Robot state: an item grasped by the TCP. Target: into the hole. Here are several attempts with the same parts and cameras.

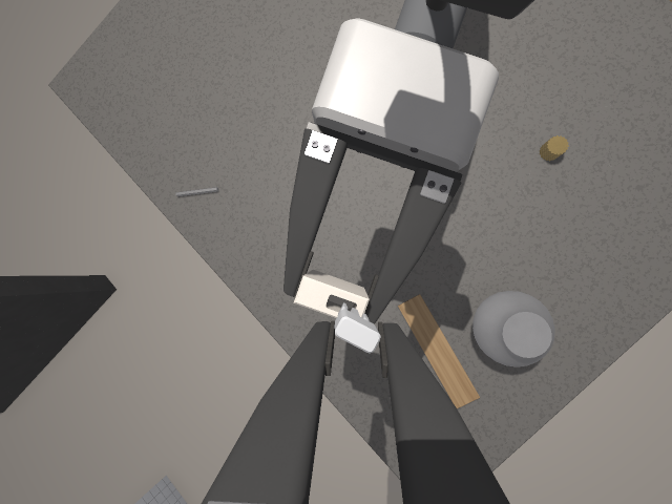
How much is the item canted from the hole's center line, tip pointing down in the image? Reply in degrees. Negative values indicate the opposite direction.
-1
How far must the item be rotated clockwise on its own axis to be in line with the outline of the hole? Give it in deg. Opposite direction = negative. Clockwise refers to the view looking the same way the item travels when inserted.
-9
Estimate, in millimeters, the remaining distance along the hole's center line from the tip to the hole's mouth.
Hard to tell when looking along the axis: about 0 to 18 mm. A look from the side would help.

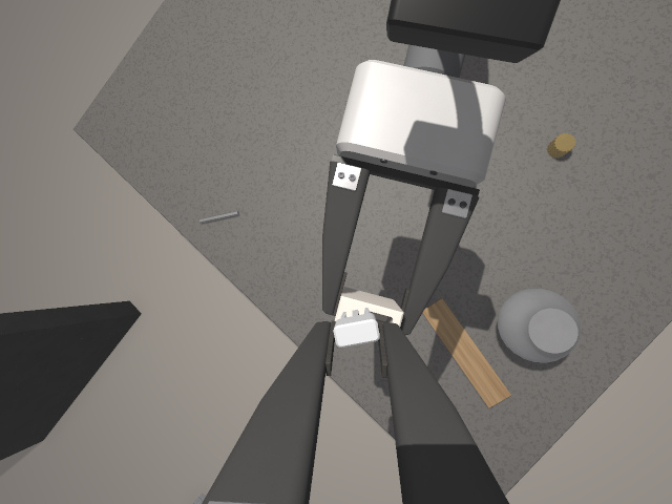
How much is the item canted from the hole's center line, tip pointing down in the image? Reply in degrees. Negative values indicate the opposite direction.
+1
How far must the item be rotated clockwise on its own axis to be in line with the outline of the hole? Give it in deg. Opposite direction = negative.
+26
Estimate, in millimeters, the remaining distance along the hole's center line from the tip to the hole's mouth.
Hard to tell when looking along the axis: about 15 to 38 mm. A look from the side would help.

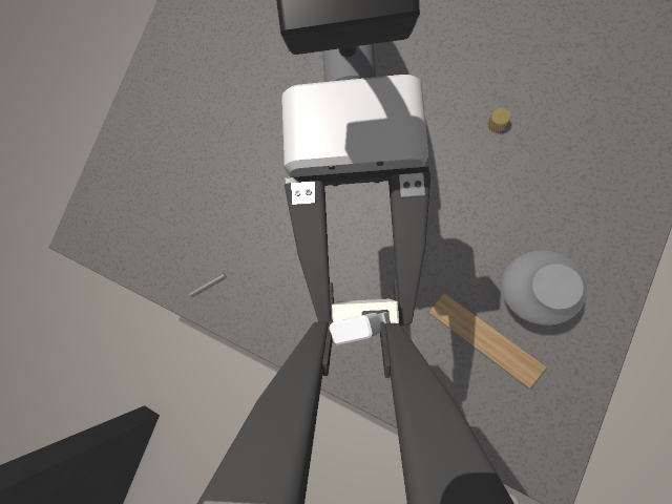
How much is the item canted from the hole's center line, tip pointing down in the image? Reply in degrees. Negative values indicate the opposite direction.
-1
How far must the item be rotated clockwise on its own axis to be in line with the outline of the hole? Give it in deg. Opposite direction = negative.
+11
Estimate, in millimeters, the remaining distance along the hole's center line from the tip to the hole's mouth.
Hard to tell when looking along the axis: about 13 to 35 mm. A look from the side would help.

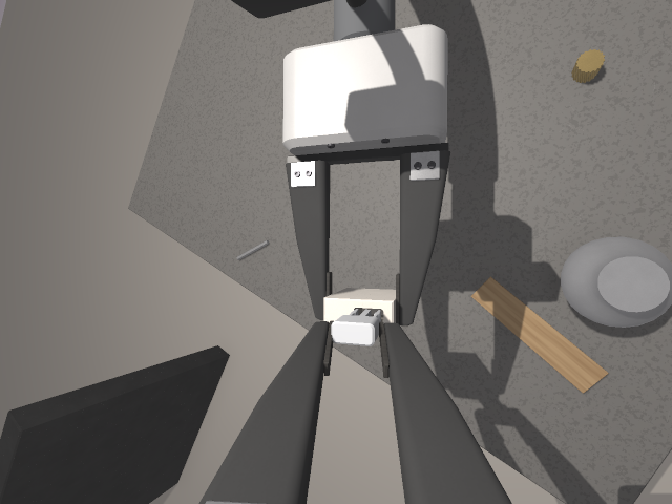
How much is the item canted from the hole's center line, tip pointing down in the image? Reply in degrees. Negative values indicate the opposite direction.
0
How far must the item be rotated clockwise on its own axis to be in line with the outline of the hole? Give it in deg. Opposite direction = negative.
0
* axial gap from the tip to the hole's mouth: 0.2 mm

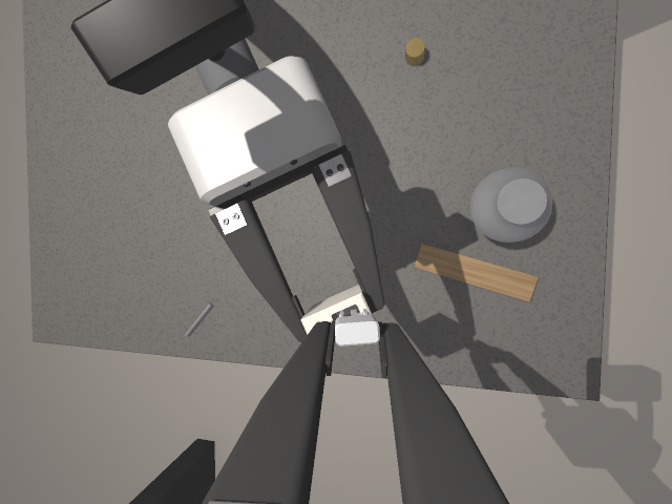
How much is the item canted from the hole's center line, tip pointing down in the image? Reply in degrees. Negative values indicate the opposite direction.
+1
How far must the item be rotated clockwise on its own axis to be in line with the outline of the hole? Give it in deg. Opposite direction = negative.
-20
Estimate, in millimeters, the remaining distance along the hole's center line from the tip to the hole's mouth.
Hard to tell when looking along the axis: about 5 to 27 mm. A look from the side would help.

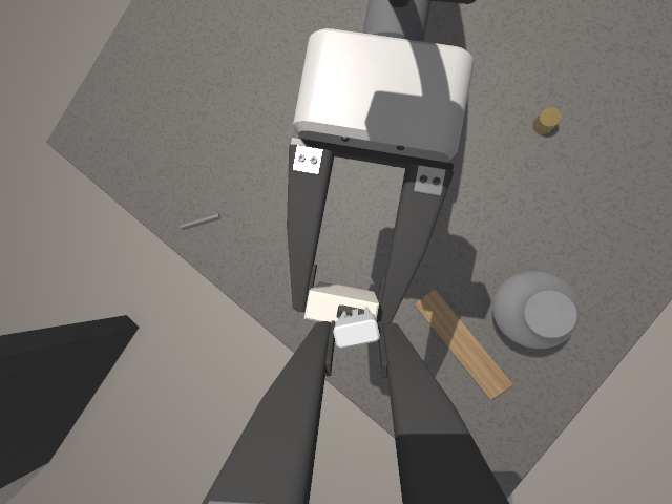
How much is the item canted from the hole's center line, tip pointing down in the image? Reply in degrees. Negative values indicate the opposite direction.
0
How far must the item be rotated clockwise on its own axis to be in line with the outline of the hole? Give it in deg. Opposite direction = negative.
+23
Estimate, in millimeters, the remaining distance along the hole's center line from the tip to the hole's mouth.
Hard to tell when looking along the axis: about 0 to 16 mm. A look from the side would help.

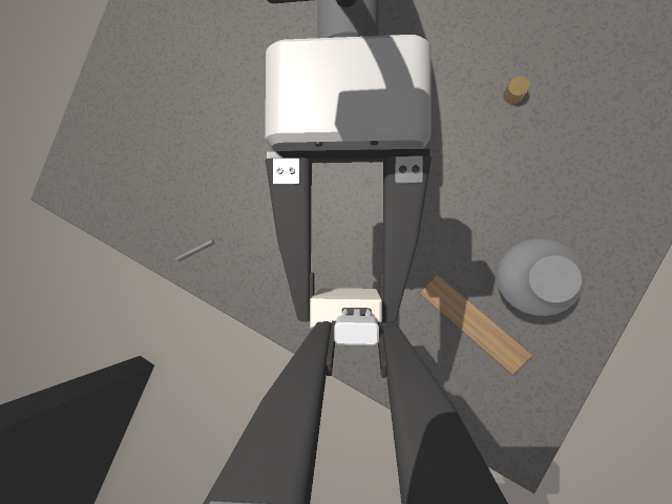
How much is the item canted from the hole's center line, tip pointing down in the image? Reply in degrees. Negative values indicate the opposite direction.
0
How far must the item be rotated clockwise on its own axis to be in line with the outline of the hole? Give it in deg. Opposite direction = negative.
0
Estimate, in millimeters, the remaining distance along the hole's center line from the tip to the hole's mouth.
Hard to tell when looking along the axis: about 0 to 15 mm. A look from the side would help.

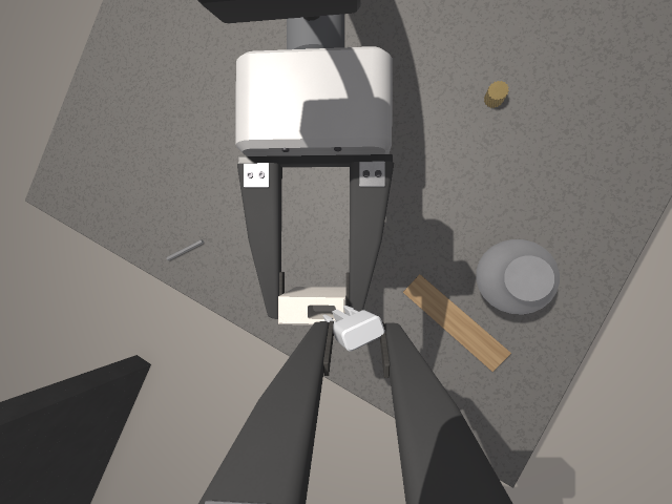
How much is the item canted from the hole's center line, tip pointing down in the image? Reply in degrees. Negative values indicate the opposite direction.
0
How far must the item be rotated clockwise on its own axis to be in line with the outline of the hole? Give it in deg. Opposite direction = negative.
+21
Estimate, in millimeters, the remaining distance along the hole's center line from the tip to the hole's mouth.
Hard to tell when looking along the axis: about 5 to 27 mm. A look from the side would help.
